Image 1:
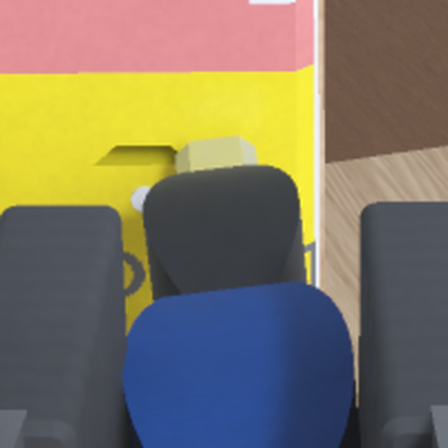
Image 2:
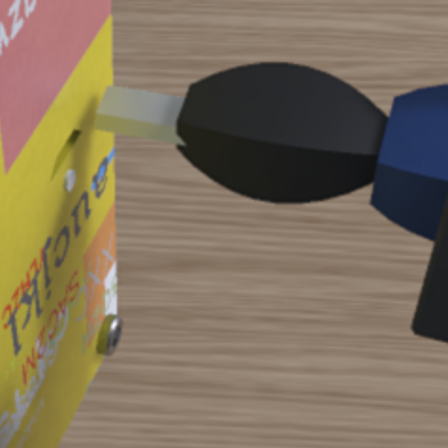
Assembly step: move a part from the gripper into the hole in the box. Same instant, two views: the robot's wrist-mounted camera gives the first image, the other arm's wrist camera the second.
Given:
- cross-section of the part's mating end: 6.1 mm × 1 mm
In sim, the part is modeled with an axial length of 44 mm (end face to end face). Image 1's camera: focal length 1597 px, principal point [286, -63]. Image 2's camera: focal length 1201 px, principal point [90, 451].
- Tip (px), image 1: [214, 143]
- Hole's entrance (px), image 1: [143, 155]
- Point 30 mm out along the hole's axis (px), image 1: [100, 375]
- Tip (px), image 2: [101, 102]
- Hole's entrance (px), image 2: [65, 150]
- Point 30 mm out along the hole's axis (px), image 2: [383, 229]
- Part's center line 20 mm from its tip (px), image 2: [312, 138]
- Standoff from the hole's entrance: 1.4 mm
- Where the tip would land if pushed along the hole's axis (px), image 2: [87, 99]
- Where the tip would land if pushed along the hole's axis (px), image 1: [215, 135]
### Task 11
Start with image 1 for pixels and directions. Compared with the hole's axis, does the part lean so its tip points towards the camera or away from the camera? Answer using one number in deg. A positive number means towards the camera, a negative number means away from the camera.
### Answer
-1
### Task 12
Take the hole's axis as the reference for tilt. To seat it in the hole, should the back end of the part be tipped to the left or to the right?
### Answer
left
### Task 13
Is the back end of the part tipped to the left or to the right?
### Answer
right
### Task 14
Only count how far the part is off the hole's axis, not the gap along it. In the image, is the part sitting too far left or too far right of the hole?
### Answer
Right
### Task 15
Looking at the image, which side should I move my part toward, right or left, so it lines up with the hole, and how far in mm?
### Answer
Left, 5.3 mm
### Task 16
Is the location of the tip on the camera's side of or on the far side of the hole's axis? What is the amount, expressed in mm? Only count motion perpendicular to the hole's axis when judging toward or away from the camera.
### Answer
2.5 mm to the camera's side
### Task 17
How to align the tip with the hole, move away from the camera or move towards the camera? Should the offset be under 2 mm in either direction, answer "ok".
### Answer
Away
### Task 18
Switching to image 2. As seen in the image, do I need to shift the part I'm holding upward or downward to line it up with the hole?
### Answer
downward
